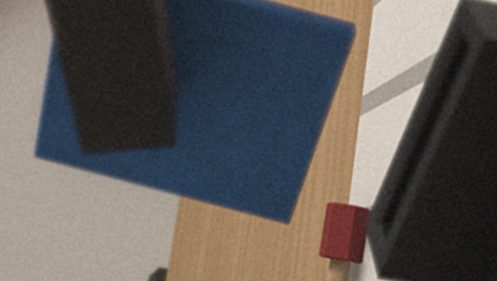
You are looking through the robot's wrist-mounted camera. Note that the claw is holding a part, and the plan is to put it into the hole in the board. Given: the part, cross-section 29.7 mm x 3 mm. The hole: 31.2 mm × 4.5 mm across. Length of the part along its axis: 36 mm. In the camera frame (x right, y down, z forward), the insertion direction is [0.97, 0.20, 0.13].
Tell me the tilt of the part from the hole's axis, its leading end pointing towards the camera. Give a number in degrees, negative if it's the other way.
7
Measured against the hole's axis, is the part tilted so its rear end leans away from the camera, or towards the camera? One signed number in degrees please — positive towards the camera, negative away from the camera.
-7
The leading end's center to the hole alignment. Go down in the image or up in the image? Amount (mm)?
up, 0.8 mm
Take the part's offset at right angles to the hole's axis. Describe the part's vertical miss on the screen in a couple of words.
Too far down
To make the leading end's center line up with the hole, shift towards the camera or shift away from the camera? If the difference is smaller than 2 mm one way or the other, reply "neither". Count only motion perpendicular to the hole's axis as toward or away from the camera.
neither
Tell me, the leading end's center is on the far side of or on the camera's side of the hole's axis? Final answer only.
camera's side
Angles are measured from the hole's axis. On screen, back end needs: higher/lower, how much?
Lower, 4°
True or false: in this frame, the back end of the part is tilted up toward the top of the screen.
True
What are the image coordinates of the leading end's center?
x=321, y=129
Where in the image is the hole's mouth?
x=417, y=142
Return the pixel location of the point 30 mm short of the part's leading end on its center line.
x=93, y=69
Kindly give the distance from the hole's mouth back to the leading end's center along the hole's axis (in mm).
13.3 mm
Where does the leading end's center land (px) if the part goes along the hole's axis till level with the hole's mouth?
x=419, y=149
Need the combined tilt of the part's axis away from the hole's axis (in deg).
8°
